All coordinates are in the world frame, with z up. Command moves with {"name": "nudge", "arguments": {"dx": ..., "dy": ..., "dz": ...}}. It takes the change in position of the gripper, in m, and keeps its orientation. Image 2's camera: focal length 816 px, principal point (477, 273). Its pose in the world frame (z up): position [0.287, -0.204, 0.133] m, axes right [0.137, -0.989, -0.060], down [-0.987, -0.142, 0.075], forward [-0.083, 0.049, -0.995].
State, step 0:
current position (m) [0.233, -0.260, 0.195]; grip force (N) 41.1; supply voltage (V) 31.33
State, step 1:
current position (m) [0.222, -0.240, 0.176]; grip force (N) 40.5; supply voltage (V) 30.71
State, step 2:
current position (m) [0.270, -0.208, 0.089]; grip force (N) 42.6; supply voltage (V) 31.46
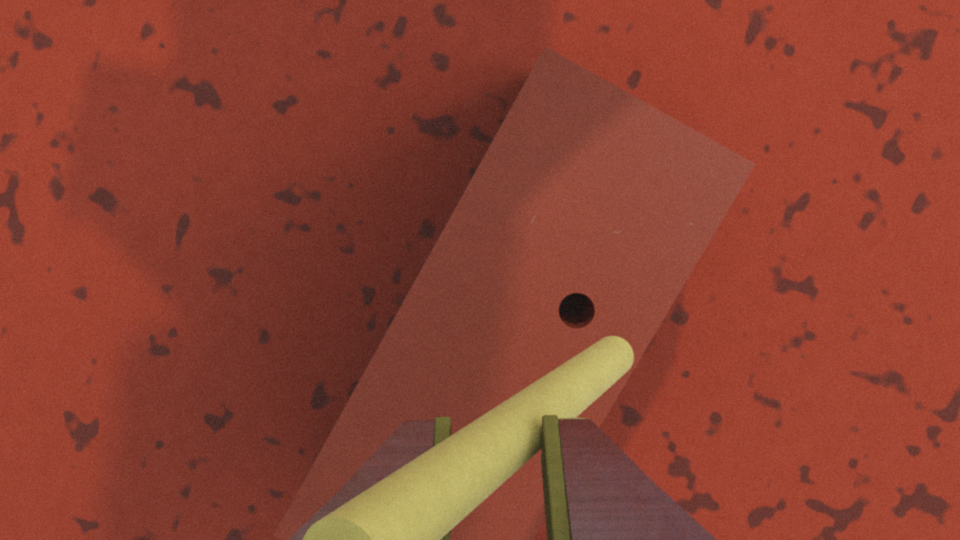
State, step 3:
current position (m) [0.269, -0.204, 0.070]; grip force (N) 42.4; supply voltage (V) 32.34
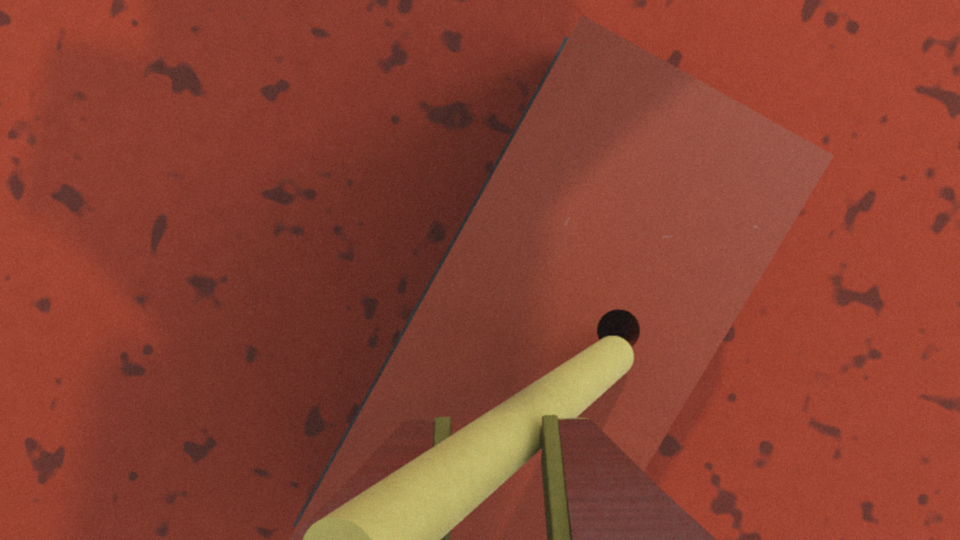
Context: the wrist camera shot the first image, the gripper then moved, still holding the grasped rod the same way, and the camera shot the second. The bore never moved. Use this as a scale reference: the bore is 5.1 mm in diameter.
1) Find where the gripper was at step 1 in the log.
[0.222, -0.240, 0.176]
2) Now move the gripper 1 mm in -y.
{"name": "nudge", "arguments": {"dx": 0.000, "dy": -0.001, "dz": 0.000}}
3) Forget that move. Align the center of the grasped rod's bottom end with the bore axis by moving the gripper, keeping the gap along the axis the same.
{"name": "nudge", "arguments": {"dx": 0.003, "dy": 0.000, "dz": 0.000}}
